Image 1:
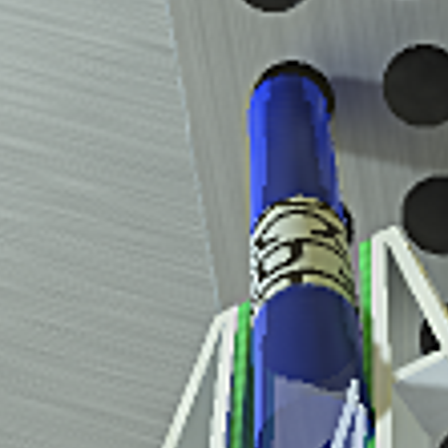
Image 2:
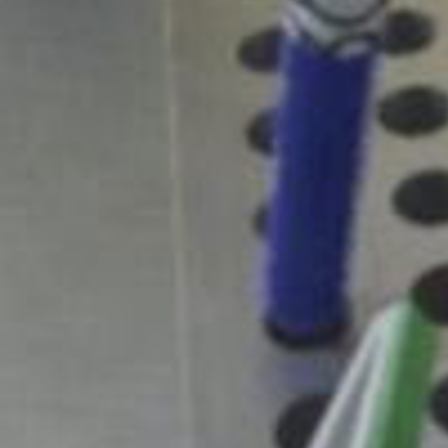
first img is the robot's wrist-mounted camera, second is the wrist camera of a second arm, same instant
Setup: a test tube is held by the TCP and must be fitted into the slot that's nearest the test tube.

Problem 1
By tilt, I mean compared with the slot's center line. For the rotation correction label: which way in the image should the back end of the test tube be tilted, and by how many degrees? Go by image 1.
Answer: Left, 11°
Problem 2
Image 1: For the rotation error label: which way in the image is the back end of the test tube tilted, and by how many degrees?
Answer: Right, 11°
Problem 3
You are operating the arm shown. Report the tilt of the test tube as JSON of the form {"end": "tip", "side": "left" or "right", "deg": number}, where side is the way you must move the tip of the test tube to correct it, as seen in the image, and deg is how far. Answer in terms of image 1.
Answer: {"end": "tip", "side": "right", "deg": 11}
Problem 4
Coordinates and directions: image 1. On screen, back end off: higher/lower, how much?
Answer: Lower, 6°
